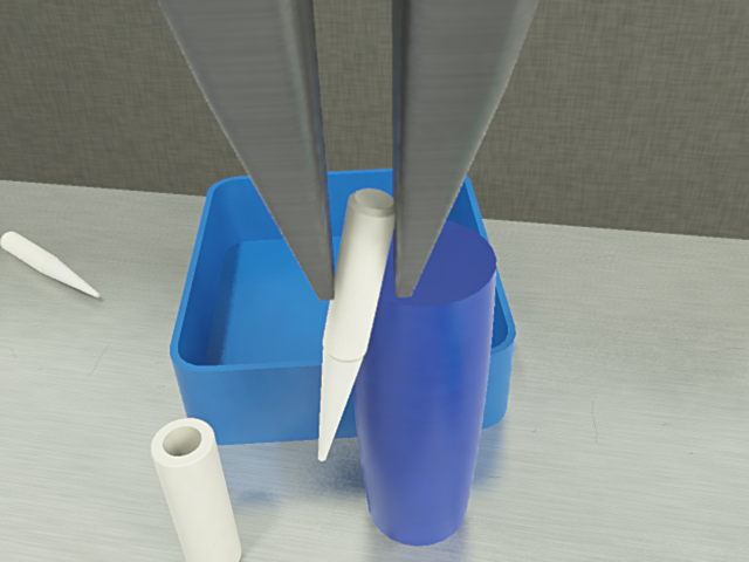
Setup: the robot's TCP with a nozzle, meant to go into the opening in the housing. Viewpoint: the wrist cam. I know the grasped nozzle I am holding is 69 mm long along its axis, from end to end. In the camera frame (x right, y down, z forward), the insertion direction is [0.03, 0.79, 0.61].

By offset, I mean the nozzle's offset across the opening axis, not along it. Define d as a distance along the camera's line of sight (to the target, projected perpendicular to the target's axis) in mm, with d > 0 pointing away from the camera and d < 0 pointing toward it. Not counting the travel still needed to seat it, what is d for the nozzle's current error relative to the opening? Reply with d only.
-23

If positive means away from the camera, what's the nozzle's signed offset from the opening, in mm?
-23 mm

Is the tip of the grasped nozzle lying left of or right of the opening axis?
Right

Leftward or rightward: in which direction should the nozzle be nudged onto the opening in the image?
Leftward

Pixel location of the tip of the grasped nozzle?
(321, 457)

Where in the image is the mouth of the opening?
(182, 441)

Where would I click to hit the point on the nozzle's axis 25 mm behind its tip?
(337, 379)

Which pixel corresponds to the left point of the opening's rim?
(162, 445)

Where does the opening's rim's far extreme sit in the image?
(180, 426)

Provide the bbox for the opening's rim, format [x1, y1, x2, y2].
[162, 426, 202, 456]

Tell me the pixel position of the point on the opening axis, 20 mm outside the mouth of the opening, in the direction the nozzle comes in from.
(166, 384)

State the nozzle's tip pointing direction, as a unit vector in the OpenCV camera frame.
[-0.17, 0.79, 0.59]

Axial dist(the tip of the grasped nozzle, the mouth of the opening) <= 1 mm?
No

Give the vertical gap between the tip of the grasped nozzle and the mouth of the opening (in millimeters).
9

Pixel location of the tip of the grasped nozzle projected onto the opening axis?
(175, 416)

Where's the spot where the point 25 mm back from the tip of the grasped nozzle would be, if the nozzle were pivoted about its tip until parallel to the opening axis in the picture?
(313, 380)

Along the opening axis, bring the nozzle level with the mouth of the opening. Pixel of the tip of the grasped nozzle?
(324, 482)
